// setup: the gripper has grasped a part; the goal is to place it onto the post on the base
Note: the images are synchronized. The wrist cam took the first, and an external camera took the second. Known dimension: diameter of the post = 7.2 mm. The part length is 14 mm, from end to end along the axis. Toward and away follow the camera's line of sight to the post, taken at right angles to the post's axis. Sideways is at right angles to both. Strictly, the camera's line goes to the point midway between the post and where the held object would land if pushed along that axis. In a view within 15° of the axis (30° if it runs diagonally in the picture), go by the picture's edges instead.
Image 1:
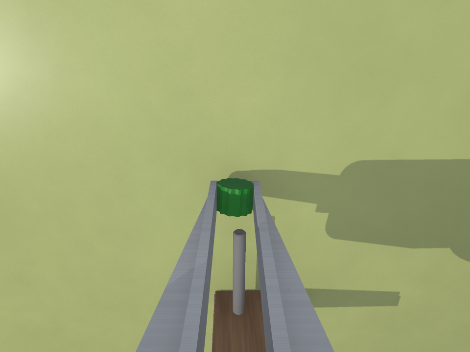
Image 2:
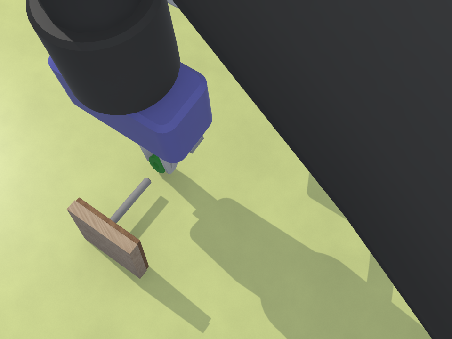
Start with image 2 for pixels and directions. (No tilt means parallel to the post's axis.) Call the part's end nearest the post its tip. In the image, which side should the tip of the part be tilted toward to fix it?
Right
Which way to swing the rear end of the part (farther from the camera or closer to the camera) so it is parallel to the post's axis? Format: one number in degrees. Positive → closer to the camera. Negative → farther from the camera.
5
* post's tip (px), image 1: (239, 232)
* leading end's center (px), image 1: (234, 209)
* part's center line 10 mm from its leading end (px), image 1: (235, 191)
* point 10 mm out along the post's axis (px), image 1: (239, 216)
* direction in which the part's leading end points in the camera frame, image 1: [-0.07, 0.96, 0.28]
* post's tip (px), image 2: (148, 179)
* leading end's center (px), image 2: (156, 165)
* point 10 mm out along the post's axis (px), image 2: (155, 171)
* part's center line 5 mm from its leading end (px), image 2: (159, 162)
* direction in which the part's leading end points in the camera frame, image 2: [-0.62, 0.63, -0.48]
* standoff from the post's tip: 15.0 mm
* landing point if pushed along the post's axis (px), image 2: (145, 177)
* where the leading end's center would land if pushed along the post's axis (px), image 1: (234, 233)
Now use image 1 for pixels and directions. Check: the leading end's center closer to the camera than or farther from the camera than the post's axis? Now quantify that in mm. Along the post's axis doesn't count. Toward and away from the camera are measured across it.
1.1 mm closer
